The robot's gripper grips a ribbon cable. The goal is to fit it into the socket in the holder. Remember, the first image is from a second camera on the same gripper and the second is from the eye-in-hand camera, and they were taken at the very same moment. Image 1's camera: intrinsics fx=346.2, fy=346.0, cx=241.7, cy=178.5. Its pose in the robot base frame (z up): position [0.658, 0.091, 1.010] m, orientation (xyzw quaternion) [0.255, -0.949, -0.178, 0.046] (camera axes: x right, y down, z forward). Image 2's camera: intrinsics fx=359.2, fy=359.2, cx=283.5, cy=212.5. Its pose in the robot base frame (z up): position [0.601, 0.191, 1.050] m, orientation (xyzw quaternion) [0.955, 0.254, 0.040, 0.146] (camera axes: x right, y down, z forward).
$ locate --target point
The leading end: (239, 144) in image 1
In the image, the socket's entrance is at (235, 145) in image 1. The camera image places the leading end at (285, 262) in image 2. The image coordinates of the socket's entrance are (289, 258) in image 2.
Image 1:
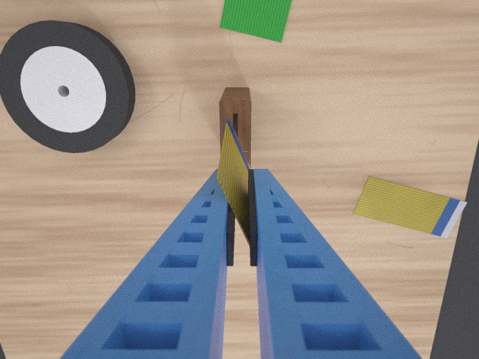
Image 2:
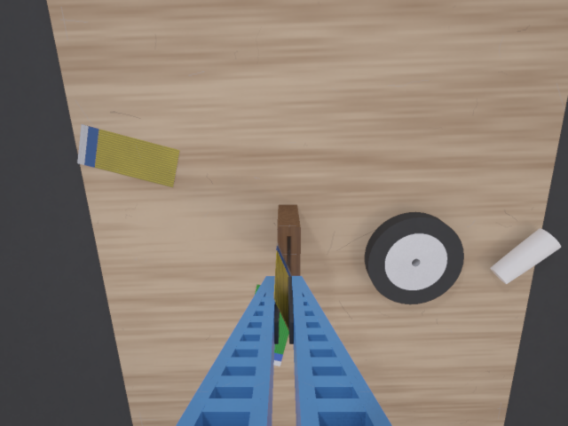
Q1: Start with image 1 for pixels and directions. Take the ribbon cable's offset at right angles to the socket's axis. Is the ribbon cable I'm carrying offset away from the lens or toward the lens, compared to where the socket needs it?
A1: It's offset toward the lens.
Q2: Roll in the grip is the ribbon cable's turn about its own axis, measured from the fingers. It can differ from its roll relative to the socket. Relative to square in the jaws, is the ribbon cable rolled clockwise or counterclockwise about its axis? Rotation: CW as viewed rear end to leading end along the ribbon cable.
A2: counterclockwise
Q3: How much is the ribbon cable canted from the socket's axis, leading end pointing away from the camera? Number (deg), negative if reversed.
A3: -2
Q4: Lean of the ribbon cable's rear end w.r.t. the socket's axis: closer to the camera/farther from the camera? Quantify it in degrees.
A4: farther, 2°
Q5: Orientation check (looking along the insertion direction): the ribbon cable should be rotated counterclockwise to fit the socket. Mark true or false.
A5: False
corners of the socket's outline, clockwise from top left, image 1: (232, 113), (237, 113), (238, 174), (233, 174)
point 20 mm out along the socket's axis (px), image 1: (234, 161)
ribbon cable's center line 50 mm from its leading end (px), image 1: (238, 206)
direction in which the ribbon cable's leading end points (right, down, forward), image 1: [0.00, -0.40, 0.92]
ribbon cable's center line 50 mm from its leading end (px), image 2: (286, 315)
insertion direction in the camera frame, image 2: [0.00, -0.30, 0.95]
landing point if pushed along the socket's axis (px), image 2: (285, 260)
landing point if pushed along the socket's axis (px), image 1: (239, 142)
